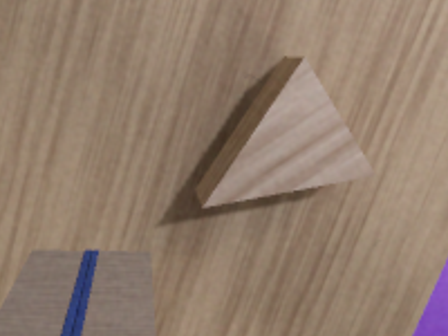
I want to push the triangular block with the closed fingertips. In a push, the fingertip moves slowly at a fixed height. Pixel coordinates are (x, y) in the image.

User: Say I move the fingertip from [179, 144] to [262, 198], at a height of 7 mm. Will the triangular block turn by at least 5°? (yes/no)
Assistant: yes

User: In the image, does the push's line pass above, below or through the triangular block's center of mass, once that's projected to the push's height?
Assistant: Below it

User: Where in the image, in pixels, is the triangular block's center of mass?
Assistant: [283, 142]

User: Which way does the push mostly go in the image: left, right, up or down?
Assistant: right
